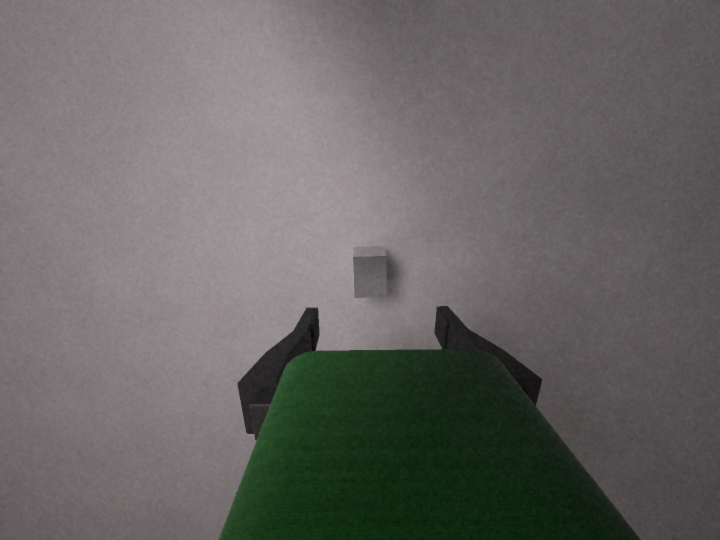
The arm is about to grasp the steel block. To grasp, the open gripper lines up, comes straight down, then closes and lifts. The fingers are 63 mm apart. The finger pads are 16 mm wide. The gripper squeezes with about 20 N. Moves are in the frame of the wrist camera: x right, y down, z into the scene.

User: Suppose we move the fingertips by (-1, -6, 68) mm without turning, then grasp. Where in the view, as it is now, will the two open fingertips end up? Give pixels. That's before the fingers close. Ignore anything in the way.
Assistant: (331, 297) and (410, 296)

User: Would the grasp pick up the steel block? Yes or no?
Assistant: Yes

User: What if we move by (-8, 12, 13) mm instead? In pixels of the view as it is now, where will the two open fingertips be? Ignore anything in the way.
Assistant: (308, 338) and (415, 336)

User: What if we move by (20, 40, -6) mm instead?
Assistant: (355, 400) and (476, 399)
